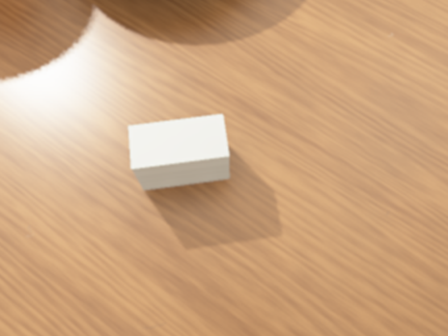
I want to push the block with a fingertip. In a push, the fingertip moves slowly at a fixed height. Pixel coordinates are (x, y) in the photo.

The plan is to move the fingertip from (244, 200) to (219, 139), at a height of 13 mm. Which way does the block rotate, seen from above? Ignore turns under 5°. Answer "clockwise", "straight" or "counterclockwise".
counterclockwise
